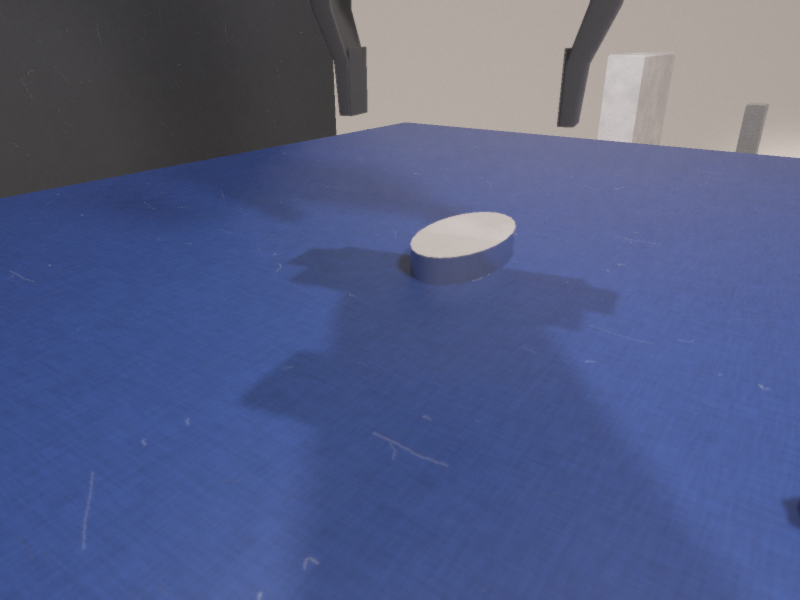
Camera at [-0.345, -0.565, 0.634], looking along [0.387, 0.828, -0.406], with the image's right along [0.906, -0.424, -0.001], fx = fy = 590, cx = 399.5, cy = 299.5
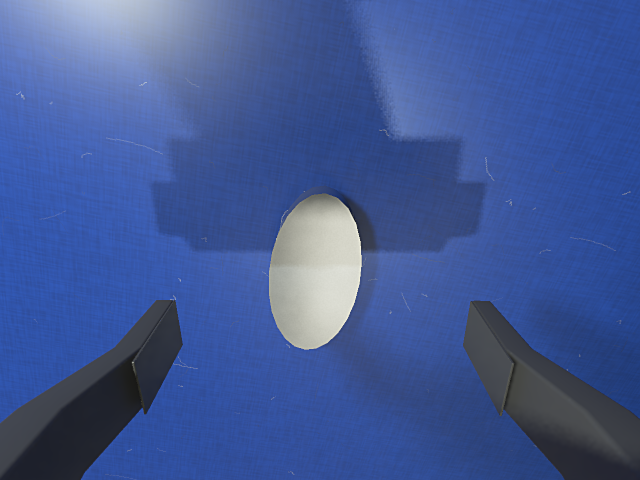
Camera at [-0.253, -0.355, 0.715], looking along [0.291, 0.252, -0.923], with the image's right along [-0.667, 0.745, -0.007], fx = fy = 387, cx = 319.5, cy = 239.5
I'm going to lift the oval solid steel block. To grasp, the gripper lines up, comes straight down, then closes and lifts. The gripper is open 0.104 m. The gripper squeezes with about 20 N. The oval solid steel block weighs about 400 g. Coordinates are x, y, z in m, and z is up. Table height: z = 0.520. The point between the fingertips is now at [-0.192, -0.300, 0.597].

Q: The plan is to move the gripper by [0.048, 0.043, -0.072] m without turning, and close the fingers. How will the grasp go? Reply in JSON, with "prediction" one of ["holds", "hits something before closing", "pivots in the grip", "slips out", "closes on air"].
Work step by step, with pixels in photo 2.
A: Open fingertips: [234, 343] and [408, 344]
Their height above the table: 0.005 m
Way in: clear.
The fingers overlap it by 0.009 m from their tips.
They meet a corner or a slope.
That's too steep for friction to hold.
Answer: {"prediction": "slips out"}

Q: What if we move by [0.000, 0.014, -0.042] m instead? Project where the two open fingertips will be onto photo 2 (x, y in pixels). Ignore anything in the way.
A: [235, 288] and [455, 289]

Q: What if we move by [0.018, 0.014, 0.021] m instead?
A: [163, 417] and [473, 418]

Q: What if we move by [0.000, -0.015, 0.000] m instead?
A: [143, 298] and [437, 299]

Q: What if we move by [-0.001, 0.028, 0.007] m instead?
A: [238, 374] and [524, 375]

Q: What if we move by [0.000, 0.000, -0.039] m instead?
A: [208, 272] and [436, 273]

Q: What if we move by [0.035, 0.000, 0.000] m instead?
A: [129, 378] and [396, 379]

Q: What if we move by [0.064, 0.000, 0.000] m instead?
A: [92, 419] and [344, 420]

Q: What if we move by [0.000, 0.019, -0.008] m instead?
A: [225, 338] and [490, 339]
